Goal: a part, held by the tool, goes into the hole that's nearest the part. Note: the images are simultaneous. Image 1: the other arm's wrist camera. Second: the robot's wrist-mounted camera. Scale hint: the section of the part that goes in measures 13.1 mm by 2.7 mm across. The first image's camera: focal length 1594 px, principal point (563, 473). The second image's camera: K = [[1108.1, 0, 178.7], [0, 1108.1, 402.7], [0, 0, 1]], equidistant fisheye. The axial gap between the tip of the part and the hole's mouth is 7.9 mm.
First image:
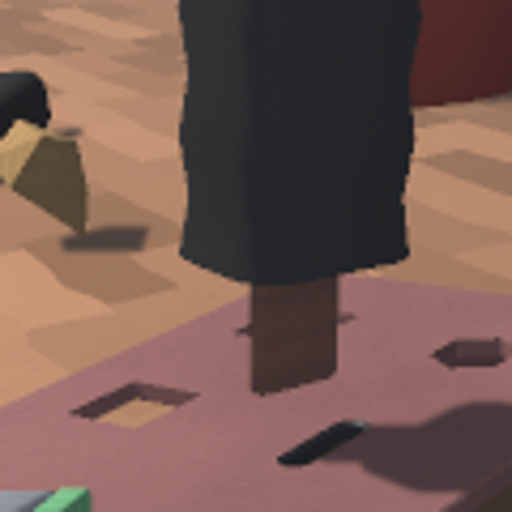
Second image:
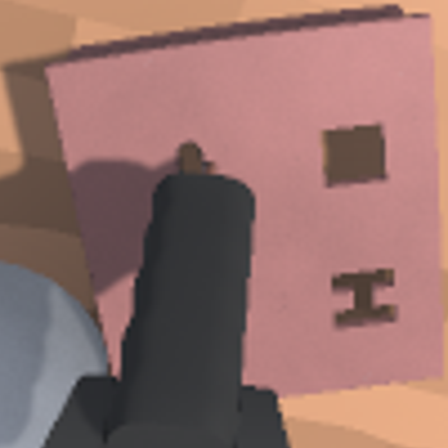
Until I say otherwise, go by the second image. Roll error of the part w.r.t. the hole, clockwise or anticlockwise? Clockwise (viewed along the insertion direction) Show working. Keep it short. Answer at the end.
Across its tip, its midline runs from (202, 186) to (215, 188)
Matched to the hole, that would run from (202, 188) to (215, 186)
So it's rolled about 11° clockwise
=> Clockwise

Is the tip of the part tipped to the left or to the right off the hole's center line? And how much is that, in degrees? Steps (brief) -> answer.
Tip at (208, 187)
50 mm back along its center line: (185, 350)
If it were straight, that would be at (220, 324)
The difference has a component of 36.9 px to the left
At about 6.31 px/mm, that's 36.9 / 6.31 = 5.8 mm
Its rear end leans asin(5.8 / 50) = 7° that way, so its tip points to the right
=> 7° right

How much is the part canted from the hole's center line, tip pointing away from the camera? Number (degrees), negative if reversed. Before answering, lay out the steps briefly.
If it were straight, the part would be seen about 26° from end-on
It's seen about 32° from end-on
Its rear end leans 32 - 26 = 6° further from the camera, so its tip points nearer to the camera
=> -6
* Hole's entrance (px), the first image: (324, 442)
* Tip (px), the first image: (293, 383)
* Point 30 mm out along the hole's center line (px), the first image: (294, 210)
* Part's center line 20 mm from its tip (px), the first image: (297, 227)
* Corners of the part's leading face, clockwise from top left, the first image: (247, 390), (324, 370), (337, 376), (261, 397)
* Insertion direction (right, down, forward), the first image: [0.06, 0.91, 0.42]
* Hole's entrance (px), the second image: (193, 176)
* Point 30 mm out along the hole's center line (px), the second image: (197, 247)
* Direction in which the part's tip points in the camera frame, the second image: [0.09, -0.67, 0.73]
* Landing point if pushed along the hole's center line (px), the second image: (207, 170)
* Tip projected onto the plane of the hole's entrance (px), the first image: (301, 441)
